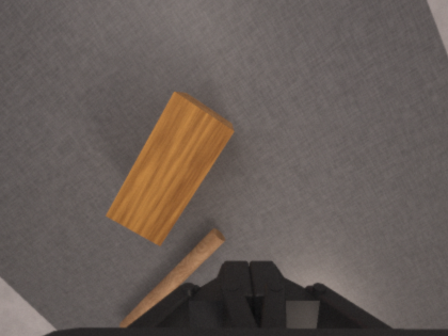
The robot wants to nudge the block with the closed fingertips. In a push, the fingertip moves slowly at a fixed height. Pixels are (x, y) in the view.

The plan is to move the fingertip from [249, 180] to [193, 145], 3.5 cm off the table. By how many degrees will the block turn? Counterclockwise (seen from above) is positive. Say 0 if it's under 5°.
41
